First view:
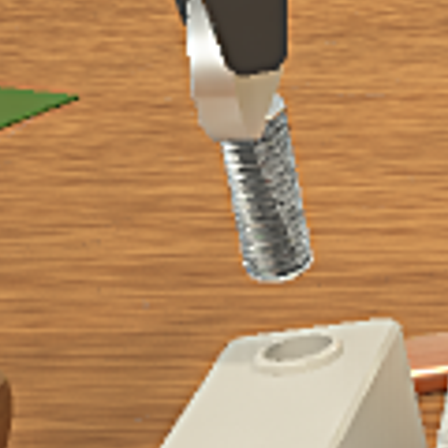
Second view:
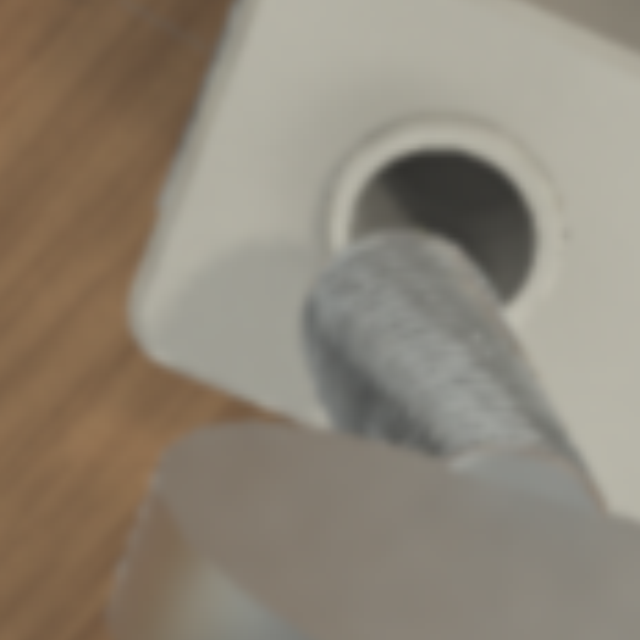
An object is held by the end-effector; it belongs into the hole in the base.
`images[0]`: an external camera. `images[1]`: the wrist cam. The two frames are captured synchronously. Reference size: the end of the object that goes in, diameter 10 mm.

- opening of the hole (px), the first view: x=297, y=347
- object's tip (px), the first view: x=279, y=265
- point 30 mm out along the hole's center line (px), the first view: x=253, y=156
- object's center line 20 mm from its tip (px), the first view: x=257, y=149
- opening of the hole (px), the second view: x=442, y=239
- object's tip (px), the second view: x=396, y=321
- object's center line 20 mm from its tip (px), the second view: x=470, y=485
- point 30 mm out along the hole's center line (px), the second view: x=390, y=472
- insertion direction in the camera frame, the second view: [0.00, -0.49, 0.87]
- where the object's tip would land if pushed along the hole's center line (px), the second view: x=417, y=234
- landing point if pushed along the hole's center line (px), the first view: x=297, y=344
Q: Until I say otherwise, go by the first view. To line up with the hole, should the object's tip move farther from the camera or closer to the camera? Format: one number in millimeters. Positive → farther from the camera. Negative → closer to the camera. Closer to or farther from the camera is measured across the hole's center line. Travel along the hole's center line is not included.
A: -1.4
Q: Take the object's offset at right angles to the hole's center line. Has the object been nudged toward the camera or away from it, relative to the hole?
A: Away from it
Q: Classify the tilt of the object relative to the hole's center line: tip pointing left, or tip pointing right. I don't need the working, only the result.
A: left
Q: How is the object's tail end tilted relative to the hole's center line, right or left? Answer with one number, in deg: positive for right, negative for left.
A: 2
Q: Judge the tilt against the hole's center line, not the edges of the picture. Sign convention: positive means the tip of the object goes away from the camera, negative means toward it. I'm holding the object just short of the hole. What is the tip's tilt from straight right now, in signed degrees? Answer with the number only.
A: 14
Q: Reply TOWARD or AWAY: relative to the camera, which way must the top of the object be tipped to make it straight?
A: AWAY
